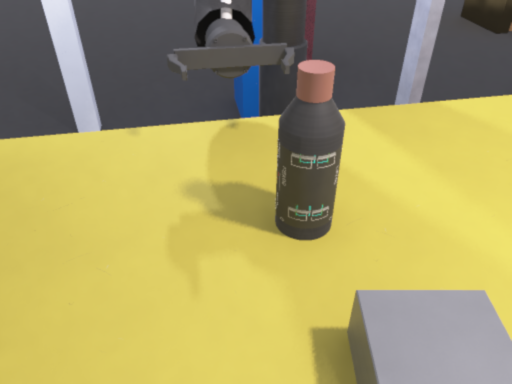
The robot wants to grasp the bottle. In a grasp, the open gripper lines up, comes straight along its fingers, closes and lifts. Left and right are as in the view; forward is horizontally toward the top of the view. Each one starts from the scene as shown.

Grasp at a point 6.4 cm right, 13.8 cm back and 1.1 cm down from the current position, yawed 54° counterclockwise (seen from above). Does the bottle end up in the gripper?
Yes.

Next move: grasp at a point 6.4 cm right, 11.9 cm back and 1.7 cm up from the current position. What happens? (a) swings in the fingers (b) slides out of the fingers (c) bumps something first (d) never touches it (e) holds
b

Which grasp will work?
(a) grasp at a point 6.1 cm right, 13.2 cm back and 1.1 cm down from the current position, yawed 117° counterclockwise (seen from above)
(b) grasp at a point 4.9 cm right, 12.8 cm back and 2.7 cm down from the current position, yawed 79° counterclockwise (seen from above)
(a)

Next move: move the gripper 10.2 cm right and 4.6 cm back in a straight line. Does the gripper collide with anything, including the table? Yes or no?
No

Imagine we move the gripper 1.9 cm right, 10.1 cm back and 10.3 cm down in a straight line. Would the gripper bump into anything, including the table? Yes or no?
Yes

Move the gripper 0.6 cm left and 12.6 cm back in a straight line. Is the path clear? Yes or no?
No
